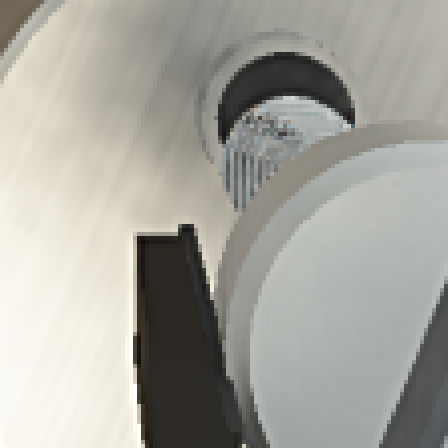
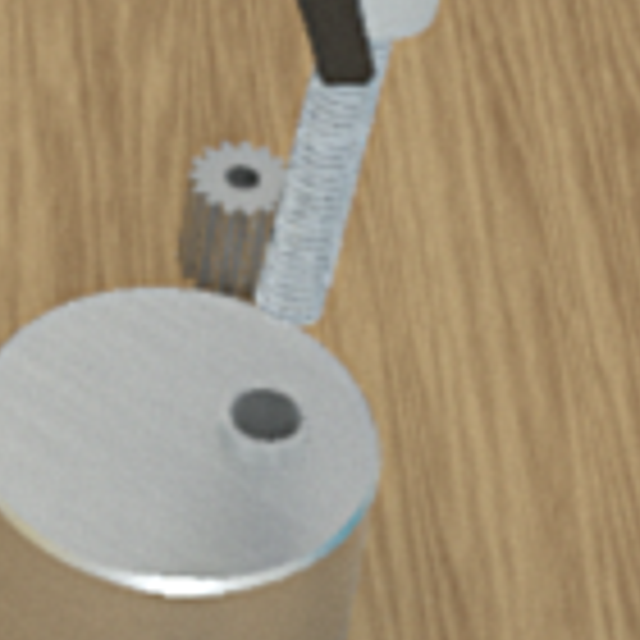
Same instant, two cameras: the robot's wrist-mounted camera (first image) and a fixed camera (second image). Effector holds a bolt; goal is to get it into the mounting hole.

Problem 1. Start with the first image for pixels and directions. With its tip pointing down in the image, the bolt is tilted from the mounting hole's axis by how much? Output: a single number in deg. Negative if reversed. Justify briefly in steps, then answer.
Tip at [291, 165]
50 mm back along its center line: [373, 270]
If it were straight, that would be at [424, 312]
The difference has a component of 40.8 px up in the image
At about 15.85 px/mm, that's 40.8 / 15.85 = 2.6 mm
Its tail end leans asin(2.6 / 50) = 3° that way, so its tip points down in the image
Final answer: 3
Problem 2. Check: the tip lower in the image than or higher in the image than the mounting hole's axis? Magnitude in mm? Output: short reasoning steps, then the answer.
Tip at [291, 165], mounting hole at [286, 121]
Gap along the axis ≈ 23.4 mm
Pushed straight in, it lands at [249, 118]
Its miss has a component of 2.7 px up in the image
Scale that way ≈ 10.76 px/mm
Offset = 2.7 / 10.76 = 0.3 mm
Final answer: Higher, 0.3 mm
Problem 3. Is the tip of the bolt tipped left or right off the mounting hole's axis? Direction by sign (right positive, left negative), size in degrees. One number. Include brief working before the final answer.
Tip at [291, 165]
50 mm back along its center line: [373, 270]
If it were straight, that would be at [424, 312]
The difference has a component of 50.4 px left
At about 15.74 px/mm, that's 50.4 / 15.74 = 3.2 mm
Its tail end leans asin(3.2 / 50) = 4° that way, so its tip points right
Final answer: 4
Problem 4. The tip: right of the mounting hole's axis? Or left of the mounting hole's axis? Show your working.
Tip at [291, 165], mounting hole at [286, 121]
Gap along the axis ≈ 23.4 mm
Pushed straight in, it lands at [249, 118]
Its miss has a component of 36.8 px left
Scale that way ≈ 10.73 px/mm
Offset = 36.8 / 10.73 = 3.4 mm
Final answer: Left
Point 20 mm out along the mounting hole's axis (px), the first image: [325, 161]
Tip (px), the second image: [288, 305]
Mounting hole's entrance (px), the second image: [266, 415]
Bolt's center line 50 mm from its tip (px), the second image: [346, 77]
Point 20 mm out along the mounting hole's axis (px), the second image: [280, 332]
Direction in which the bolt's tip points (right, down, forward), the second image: [-0.20, 0.82, 0.54]
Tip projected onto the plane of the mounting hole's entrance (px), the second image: [271, 402]
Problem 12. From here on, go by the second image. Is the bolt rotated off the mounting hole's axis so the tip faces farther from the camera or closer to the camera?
Closer
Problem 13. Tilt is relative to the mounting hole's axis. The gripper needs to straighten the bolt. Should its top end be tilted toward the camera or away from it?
toward
